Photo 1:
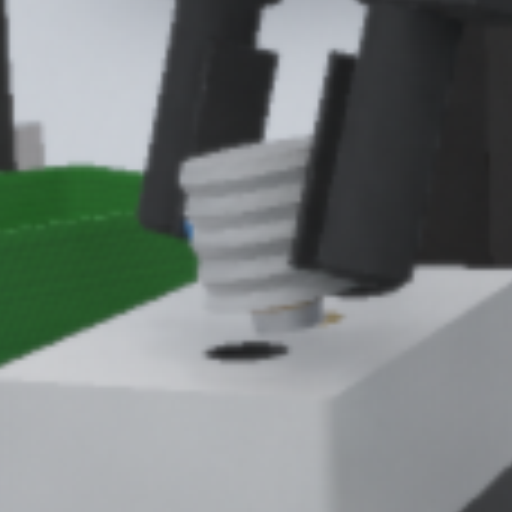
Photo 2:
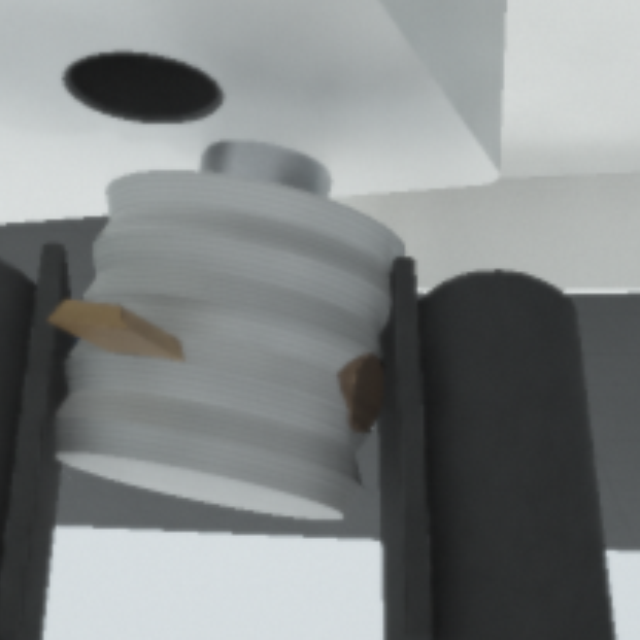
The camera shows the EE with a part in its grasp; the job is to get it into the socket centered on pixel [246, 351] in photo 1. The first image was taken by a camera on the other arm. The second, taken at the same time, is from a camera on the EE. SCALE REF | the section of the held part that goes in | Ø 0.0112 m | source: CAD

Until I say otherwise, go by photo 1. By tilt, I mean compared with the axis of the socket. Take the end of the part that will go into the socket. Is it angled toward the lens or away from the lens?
Toward the lens

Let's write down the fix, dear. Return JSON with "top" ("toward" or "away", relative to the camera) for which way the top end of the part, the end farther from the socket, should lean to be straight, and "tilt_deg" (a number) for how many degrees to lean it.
{"top": "toward", "tilt_deg": 2}

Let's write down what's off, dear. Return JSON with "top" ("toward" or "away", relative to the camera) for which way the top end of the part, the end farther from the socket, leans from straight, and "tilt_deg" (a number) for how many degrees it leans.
{"top": "away", "tilt_deg": 2}

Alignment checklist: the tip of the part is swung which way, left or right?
right

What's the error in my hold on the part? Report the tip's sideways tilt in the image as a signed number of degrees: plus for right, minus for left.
8°

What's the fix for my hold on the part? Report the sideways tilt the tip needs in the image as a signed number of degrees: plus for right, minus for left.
-8°

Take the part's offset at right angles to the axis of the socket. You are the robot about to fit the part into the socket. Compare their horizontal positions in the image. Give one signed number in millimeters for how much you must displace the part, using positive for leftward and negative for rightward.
+7.0 mm

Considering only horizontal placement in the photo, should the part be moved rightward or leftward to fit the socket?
It should be moved leftward.

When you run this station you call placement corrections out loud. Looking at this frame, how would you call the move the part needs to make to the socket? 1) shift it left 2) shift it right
1

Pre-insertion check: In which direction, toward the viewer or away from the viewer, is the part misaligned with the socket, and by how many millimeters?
Toward the viewer, 8.7 mm

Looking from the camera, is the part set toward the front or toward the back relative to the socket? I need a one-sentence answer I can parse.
It is set toward the front.
